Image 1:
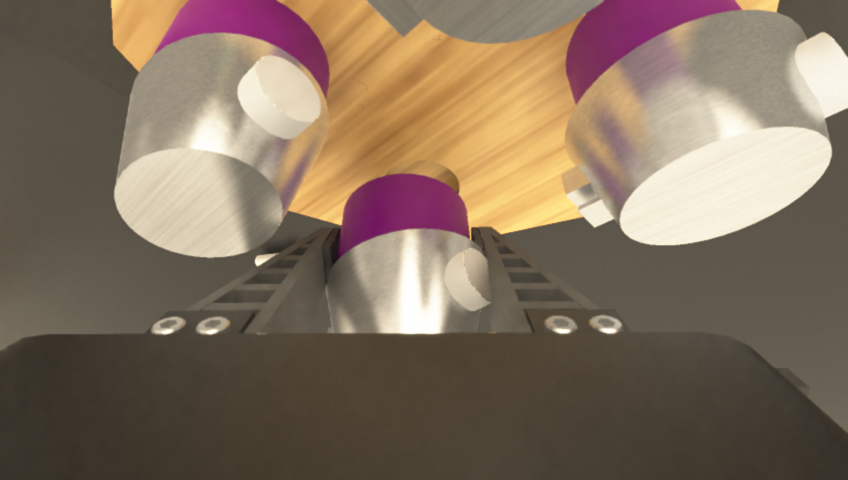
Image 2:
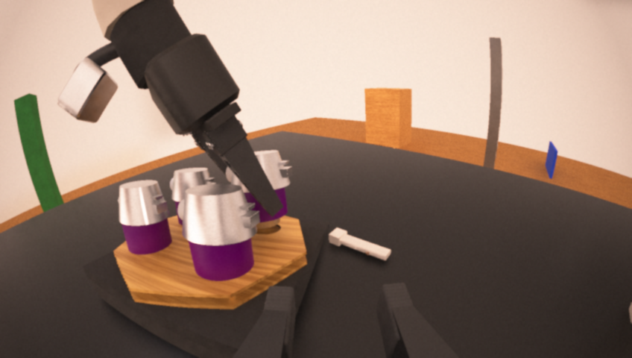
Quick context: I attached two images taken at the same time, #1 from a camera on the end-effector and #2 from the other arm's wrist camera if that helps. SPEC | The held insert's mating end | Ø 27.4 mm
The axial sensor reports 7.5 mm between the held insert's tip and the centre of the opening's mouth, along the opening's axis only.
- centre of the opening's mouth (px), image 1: [420, 189]
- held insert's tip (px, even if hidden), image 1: [405, 202]
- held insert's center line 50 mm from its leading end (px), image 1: [404, 329]
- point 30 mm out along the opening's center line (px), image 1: [419, 258]
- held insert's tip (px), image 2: [265, 222]
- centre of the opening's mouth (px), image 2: [265, 228]
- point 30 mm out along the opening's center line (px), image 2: [262, 196]
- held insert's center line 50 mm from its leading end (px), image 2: [257, 166]
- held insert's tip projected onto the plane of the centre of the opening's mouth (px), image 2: [266, 230]
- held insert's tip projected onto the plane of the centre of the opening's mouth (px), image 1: [406, 186]
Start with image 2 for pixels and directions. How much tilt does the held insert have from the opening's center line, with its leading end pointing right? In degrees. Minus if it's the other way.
4
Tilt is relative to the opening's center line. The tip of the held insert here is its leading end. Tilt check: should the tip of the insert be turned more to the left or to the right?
left
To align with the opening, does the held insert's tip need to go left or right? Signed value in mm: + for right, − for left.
0
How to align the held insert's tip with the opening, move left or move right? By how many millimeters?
0 mm
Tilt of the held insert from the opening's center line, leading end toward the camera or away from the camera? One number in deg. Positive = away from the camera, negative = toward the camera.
0
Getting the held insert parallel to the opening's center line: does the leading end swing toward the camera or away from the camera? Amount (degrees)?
0°
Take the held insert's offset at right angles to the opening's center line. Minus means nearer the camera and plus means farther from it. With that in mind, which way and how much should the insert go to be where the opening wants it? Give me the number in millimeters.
+5 mm
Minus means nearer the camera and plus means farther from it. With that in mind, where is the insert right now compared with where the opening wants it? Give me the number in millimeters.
-5 mm
